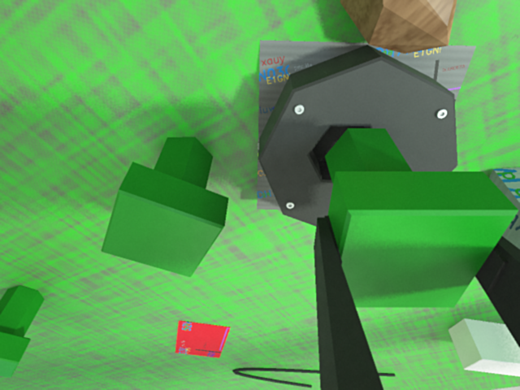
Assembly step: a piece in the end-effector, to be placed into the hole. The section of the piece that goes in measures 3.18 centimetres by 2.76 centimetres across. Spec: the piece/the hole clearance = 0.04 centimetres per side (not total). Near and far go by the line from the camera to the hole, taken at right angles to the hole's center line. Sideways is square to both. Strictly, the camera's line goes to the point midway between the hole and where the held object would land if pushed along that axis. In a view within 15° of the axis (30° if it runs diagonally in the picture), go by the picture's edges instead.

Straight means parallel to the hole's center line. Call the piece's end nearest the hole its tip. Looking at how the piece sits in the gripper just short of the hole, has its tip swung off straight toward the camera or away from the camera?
Its tip has swung 4° toward the camera.
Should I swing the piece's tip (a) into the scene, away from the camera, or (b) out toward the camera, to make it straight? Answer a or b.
a
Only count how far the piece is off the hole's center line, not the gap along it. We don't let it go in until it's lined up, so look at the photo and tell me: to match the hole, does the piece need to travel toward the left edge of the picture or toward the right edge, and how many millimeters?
Toward the left edge, 7 mm
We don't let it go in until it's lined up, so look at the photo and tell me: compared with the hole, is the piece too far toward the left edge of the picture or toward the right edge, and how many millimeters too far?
Toward the right edge, 7 mm
